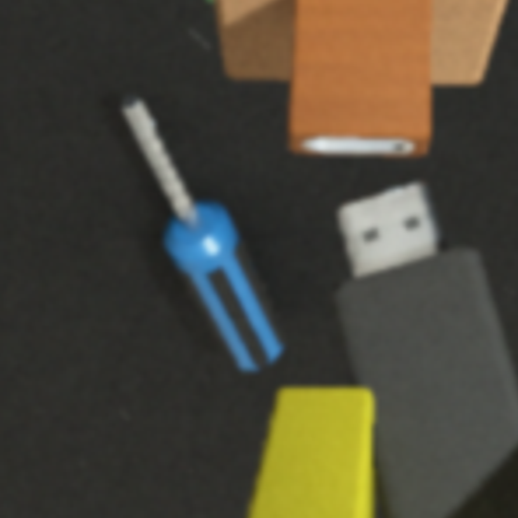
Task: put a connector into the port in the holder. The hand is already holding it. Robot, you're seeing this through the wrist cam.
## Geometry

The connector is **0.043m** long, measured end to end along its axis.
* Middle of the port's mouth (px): (358, 145)
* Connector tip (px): (382, 197)
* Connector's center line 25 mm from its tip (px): (463, 491)
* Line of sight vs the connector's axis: 74°
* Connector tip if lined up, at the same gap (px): (357, 196)
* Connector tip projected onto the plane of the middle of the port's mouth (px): (383, 146)
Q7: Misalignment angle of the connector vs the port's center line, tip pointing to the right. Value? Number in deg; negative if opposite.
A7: -16
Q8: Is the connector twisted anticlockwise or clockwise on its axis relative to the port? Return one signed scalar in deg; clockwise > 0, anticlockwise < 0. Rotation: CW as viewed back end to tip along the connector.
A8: -5
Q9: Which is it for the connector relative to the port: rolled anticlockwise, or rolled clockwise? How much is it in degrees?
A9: Anticlockwise, 5°
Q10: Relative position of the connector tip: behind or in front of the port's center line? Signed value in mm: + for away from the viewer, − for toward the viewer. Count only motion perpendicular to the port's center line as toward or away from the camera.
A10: +0.2
